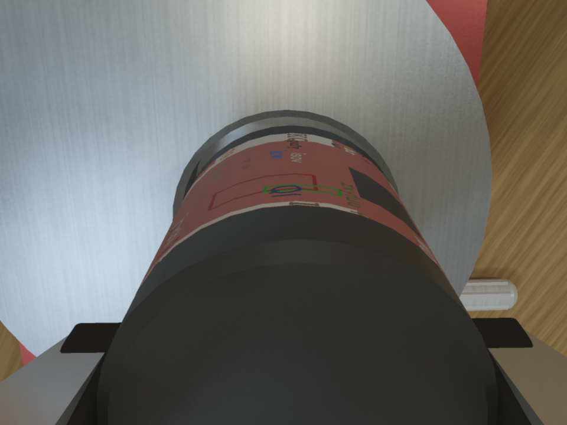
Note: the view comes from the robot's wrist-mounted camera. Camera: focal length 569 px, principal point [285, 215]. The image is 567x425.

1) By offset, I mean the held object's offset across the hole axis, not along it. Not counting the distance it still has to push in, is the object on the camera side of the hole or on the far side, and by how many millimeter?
On the camera side, 2 mm.
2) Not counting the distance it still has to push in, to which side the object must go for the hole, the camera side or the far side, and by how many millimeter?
To the far side, 2 mm.
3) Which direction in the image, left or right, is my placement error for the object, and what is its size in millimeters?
Right, 1 mm
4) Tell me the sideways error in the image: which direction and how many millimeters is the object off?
Right, 1 mm
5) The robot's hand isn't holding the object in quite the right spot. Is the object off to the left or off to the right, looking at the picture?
It's off to the right.
